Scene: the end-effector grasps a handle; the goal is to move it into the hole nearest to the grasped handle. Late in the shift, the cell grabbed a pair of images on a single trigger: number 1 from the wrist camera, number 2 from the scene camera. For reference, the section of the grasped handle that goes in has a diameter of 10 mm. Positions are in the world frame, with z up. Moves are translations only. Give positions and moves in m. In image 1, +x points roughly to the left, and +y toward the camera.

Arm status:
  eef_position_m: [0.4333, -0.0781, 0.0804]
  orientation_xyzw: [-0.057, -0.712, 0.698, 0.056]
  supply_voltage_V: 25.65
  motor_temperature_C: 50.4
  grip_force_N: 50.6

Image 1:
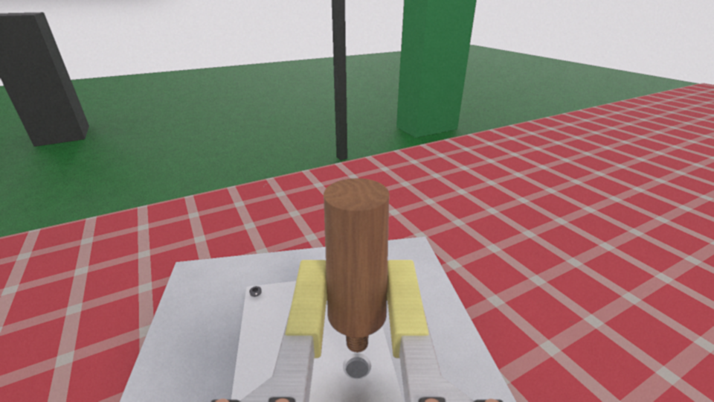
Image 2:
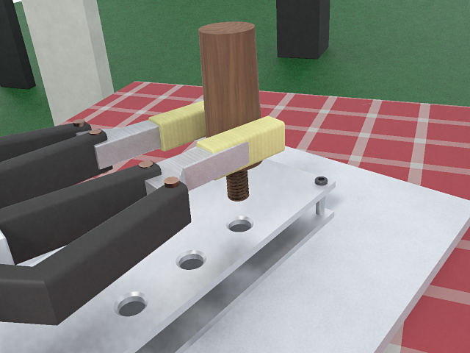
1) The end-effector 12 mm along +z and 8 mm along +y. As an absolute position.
[0.4333, -0.0701, 0.0924]
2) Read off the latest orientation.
[-0.057, -0.712, 0.698, 0.056]
